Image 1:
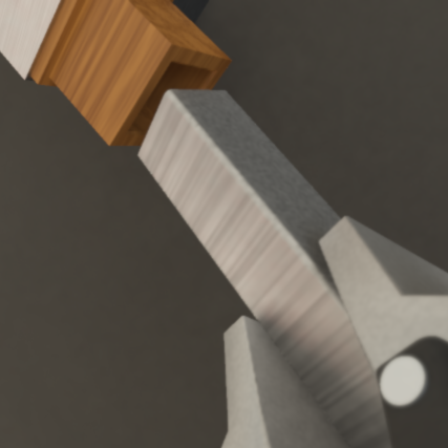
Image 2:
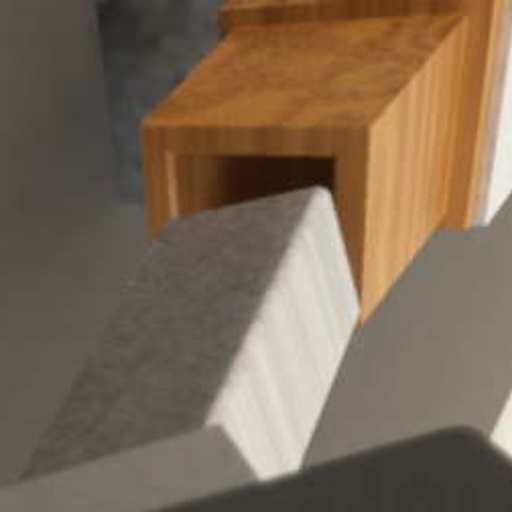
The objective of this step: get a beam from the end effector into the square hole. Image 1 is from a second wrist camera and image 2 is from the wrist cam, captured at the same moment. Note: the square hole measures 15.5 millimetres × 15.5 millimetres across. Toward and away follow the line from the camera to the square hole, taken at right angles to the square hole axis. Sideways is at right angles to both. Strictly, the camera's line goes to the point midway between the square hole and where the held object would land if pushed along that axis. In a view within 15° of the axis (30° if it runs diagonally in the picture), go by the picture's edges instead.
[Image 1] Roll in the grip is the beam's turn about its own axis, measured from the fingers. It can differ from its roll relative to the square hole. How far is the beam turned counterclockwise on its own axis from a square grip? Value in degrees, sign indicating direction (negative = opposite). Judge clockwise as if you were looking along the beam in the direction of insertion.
11.0
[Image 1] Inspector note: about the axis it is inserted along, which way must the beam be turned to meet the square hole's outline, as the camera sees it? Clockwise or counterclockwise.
clockwise
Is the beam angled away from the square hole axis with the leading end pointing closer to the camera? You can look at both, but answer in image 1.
no
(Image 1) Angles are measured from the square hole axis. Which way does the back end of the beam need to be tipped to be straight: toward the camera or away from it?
The back end needs to be tipped away from the camera.
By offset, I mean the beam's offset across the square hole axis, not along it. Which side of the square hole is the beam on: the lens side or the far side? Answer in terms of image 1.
the lens side
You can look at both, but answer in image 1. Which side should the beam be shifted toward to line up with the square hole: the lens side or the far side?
the far side
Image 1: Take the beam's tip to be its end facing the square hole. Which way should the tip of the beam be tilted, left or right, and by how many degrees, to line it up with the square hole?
Left, 3.4 degrees
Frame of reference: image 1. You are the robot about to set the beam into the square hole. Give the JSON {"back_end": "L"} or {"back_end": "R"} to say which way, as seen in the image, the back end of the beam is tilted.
{"back_end": "L"}
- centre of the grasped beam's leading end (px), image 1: (182, 124)
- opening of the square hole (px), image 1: (172, 102)
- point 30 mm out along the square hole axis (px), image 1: (273, 209)
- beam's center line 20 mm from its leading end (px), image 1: (242, 198)
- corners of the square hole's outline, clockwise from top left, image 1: (171, 63), (214, 72), (172, 134), (128, 132)
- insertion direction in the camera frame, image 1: [-0.61, -0.75, 0.26]
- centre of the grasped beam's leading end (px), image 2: (259, 268)
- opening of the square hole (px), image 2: (248, 226)
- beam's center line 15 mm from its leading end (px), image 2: (212, 364)
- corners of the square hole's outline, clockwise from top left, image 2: (170, 155), (330, 159), (326, 297), (181, 280)
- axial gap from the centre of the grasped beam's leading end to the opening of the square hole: 6.9 mm
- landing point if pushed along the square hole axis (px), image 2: (292, 229)
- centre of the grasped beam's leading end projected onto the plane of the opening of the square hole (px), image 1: (159, 100)
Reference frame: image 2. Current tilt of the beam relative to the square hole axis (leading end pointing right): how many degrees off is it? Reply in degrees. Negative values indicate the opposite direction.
-8.9
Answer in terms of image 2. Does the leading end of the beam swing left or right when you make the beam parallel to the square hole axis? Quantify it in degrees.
8.9° right
